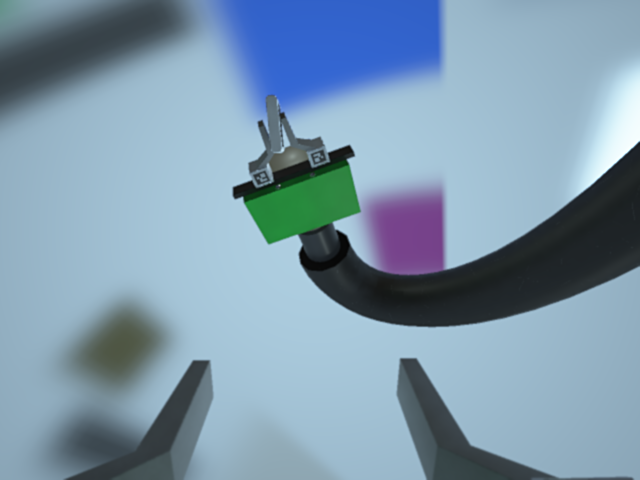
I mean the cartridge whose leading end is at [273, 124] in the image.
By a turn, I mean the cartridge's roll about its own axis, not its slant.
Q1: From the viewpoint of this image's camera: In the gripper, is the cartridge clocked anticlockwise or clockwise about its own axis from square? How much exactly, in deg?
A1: Clockwise, 15.1°

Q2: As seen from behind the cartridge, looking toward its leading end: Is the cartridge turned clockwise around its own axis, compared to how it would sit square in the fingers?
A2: No

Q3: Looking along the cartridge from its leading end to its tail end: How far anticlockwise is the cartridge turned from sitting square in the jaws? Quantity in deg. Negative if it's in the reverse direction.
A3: -15.1
